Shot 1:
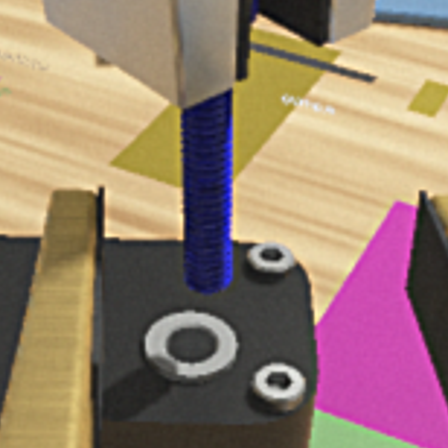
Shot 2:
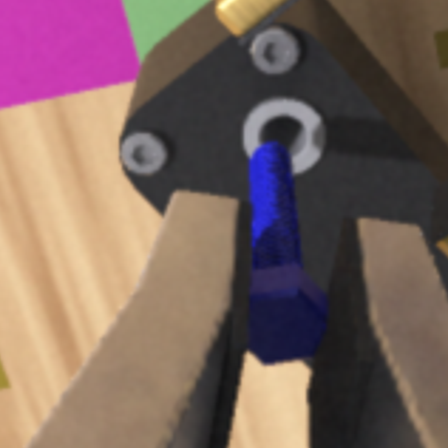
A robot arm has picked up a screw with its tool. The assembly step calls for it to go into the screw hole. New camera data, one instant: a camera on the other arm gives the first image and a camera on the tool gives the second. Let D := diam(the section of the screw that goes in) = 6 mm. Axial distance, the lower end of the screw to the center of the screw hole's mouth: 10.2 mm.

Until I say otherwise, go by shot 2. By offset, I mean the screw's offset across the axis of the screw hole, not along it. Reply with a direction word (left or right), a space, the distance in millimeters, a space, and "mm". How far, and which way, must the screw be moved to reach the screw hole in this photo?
right 1.8 mm
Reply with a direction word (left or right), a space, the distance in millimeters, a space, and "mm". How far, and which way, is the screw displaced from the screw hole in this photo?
left 1.8 mm
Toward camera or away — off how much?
0.9 mm toward the camera.
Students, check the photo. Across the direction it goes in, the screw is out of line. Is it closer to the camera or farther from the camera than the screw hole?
Closer
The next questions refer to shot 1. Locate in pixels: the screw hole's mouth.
(190, 343)
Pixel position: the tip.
(207, 279)
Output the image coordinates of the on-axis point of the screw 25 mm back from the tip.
(206, 110)
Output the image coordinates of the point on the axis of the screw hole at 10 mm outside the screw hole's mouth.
(192, 284)
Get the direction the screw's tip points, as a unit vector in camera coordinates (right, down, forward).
[0.01, 0.79, 0.61]
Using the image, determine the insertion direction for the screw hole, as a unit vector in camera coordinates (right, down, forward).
[-0.02, 0.80, 0.60]
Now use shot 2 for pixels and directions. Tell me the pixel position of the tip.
(271, 161)
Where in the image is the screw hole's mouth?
(284, 137)
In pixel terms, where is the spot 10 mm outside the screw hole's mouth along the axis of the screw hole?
(284, 167)
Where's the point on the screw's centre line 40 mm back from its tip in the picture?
(280, 321)
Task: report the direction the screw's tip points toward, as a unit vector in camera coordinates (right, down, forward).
[-0.03, -0.46, 0.89]
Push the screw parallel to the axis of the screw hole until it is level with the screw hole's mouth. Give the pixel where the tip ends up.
(271, 132)
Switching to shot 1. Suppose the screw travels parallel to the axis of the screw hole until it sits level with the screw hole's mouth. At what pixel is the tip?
(205, 339)
